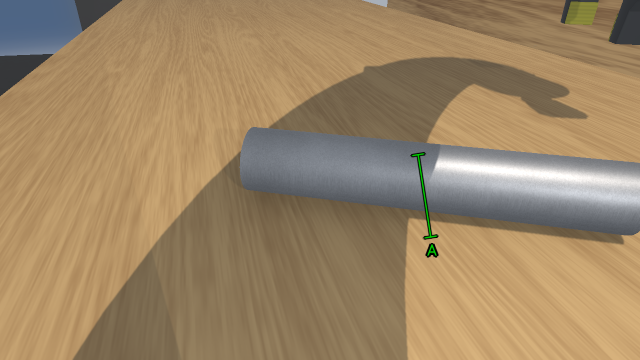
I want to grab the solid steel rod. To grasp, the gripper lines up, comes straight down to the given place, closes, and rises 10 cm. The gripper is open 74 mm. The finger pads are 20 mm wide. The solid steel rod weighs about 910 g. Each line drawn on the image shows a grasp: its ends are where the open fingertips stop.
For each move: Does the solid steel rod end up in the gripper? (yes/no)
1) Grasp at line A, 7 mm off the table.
yes
